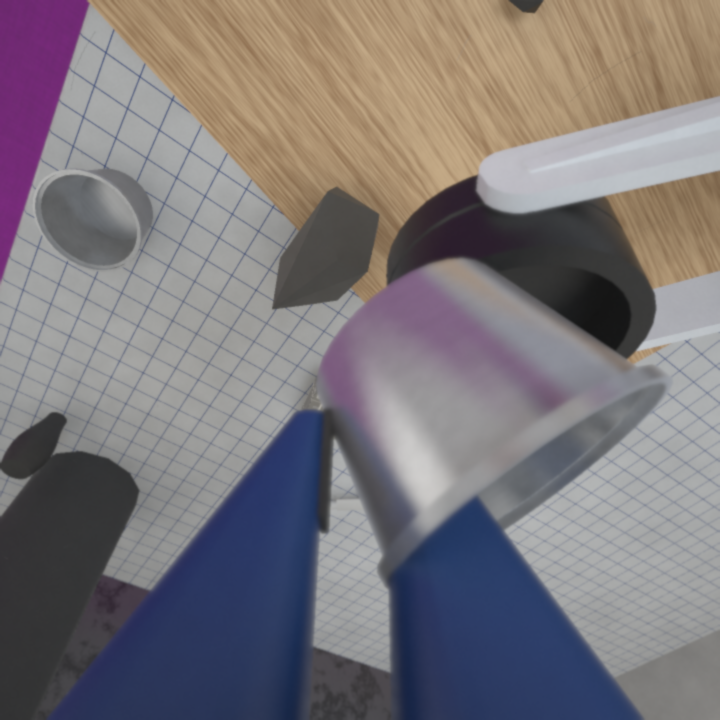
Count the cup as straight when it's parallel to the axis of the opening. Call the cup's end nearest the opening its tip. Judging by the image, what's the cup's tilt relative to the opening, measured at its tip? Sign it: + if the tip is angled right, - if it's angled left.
-29°
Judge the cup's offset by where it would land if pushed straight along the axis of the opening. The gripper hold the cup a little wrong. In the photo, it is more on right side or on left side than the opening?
Left side
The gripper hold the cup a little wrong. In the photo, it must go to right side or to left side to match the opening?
Right side
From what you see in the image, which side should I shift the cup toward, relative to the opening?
The right
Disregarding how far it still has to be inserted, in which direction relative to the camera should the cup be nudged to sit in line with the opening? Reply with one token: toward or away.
away
